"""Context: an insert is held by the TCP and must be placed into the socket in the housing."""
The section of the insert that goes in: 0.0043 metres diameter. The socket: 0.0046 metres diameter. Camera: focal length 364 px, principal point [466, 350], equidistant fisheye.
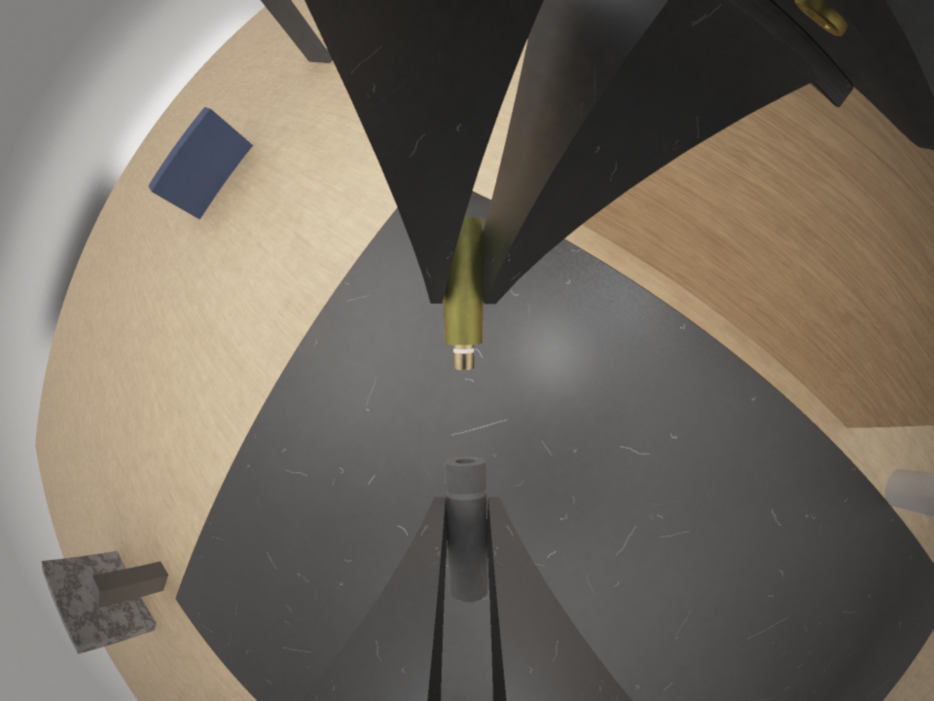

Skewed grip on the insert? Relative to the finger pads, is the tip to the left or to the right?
Right
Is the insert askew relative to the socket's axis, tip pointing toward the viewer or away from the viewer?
Away
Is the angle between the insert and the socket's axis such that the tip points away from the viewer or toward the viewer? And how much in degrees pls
Away, 11.2°
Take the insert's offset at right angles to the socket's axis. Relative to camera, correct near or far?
Far
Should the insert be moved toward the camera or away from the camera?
away from the camera
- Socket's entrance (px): [465, 461]
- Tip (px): [464, 368]
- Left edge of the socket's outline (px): [455, 461]
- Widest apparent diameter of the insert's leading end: 20 px
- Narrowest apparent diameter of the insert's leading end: 3 px
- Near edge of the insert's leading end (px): [464, 370]
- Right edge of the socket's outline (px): [475, 460]
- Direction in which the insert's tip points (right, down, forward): [0.02, 0.99, 0.12]
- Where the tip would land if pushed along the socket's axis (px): [466, 465]
